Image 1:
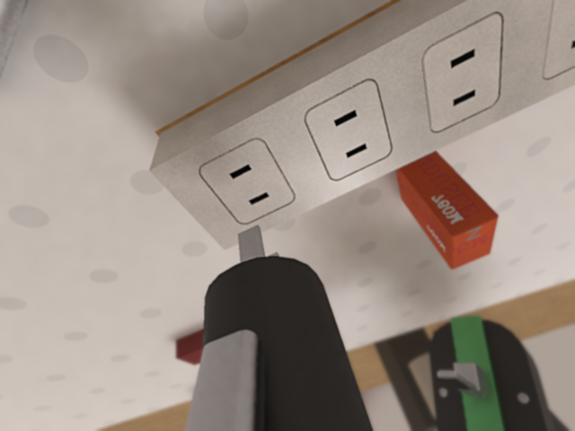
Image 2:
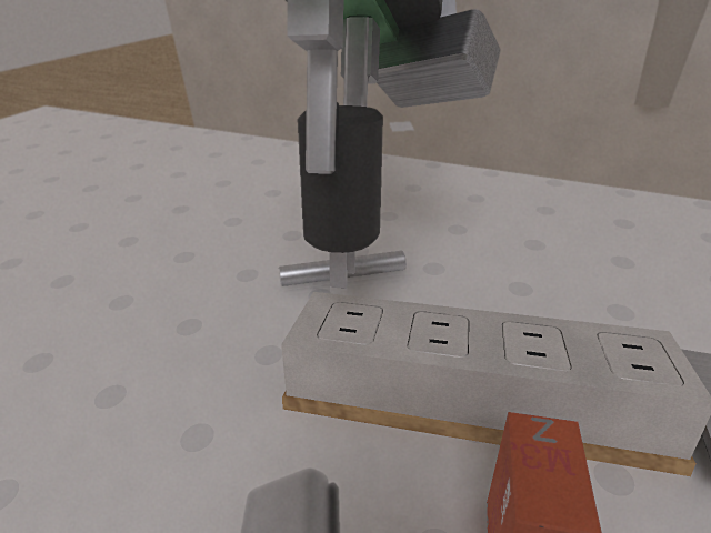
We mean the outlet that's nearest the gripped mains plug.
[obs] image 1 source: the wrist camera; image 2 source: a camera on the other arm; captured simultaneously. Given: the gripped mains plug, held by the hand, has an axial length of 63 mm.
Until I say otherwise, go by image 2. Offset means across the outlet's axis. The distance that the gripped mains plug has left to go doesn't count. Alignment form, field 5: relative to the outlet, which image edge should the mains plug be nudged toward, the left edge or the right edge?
Right edge
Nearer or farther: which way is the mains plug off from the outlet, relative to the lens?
Nearer
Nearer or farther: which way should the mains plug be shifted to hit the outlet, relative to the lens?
Farther
